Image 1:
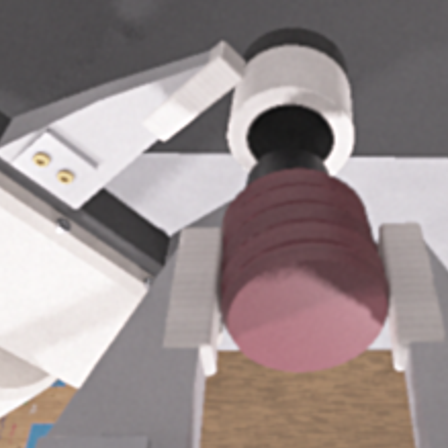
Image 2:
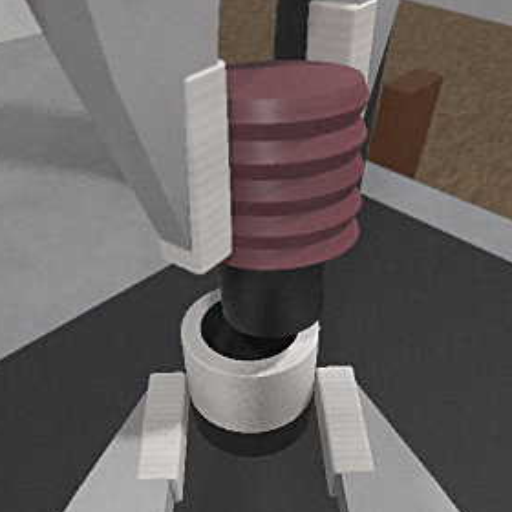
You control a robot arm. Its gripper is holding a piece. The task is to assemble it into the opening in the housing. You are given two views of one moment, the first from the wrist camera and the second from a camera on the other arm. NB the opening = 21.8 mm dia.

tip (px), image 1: (288, 182)
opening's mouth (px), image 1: (290, 140)
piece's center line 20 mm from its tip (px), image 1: (295, 233)
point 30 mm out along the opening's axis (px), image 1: (286, 225)
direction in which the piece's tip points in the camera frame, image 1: [-0.08, -0.57, 0.82]
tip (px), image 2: (272, 310)
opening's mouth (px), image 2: (249, 325)
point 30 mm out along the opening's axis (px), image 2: (246, 210)
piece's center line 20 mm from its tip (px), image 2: (271, 222)
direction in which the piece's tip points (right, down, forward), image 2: [0.05, 0.81, 0.59]
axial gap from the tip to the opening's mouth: 8.4 mm
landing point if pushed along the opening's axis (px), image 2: (272, 338)
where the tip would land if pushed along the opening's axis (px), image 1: (289, 161)
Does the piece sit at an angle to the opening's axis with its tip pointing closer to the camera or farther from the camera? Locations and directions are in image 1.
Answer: farther
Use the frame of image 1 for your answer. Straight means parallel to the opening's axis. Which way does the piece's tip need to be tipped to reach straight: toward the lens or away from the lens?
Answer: Toward the lens, by 7°.
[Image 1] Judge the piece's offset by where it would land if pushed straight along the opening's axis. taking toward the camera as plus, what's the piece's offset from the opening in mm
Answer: -6.8 mm
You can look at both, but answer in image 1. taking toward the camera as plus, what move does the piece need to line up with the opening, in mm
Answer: +6.8 mm
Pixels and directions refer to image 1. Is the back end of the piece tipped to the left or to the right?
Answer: right
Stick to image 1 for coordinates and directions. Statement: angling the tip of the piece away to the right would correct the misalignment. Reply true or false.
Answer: true
